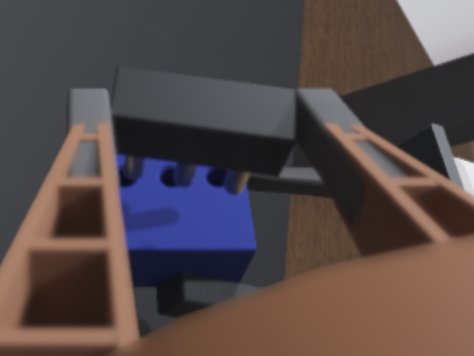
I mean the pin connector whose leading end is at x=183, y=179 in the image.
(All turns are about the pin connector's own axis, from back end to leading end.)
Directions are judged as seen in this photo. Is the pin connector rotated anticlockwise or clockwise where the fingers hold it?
Clockwise

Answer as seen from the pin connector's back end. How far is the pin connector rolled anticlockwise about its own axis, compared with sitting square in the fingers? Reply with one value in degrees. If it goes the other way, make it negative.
-9

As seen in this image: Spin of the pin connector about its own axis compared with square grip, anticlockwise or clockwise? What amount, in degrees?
Clockwise, 9 degrees

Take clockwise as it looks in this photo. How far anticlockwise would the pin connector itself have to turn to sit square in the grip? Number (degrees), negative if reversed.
9
